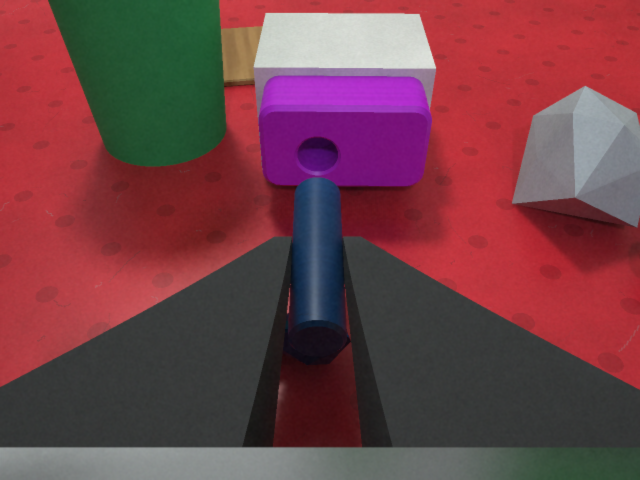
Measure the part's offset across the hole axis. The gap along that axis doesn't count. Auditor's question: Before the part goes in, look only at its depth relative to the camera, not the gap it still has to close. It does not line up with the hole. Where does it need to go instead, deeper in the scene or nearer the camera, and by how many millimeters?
Deeper in the scene, 4.7 mm
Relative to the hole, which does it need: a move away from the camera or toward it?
away
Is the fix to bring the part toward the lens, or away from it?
Away from the lens, 4.7 mm.
